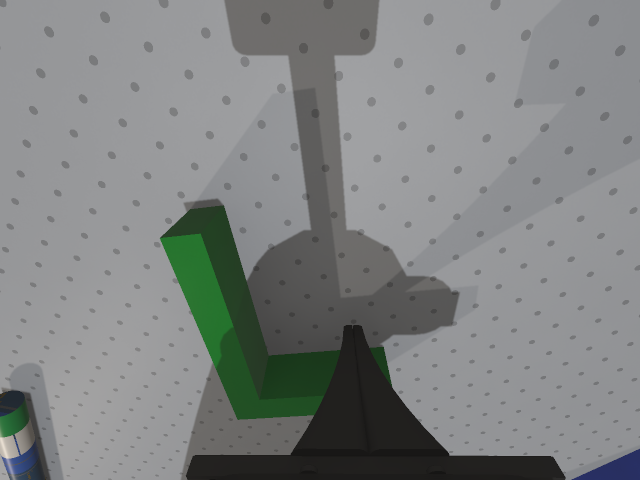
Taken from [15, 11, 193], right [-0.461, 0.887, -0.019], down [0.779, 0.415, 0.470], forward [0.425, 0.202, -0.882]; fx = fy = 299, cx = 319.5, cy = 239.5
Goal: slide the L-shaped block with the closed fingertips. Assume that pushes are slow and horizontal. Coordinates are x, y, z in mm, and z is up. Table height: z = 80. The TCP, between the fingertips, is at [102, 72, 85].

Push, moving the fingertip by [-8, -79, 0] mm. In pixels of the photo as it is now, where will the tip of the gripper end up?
[198, 247]

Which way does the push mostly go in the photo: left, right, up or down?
left

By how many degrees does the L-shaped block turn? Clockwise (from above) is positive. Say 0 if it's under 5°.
-16

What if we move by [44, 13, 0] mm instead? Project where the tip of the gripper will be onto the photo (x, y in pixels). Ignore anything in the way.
[332, 388]

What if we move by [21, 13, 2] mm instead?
[353, 366]
